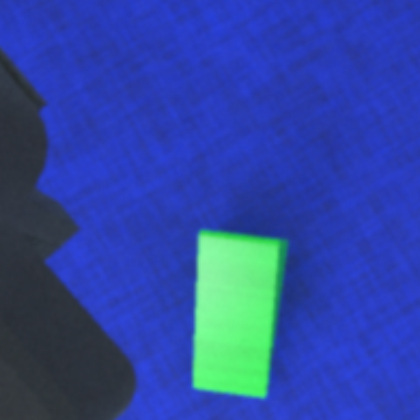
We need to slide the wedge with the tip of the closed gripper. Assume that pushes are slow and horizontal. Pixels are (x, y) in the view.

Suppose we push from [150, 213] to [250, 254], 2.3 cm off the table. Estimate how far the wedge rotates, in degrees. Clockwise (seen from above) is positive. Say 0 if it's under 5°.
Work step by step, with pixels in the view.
In the view, it goes mostly right.
The center of mass is at [240, 292].
The push's line passes above the center of mass.
Pushing right, above the center of mass, turns it clockwise.
Answer: 31
